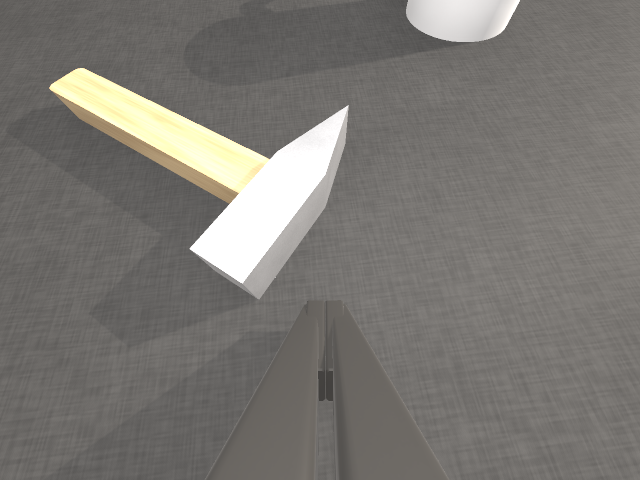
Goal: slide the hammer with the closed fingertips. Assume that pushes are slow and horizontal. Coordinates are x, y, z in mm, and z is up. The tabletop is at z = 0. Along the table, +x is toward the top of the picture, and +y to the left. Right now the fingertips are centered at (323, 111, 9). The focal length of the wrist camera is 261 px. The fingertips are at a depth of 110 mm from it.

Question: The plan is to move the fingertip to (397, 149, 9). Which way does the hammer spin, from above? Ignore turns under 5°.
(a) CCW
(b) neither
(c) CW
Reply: c
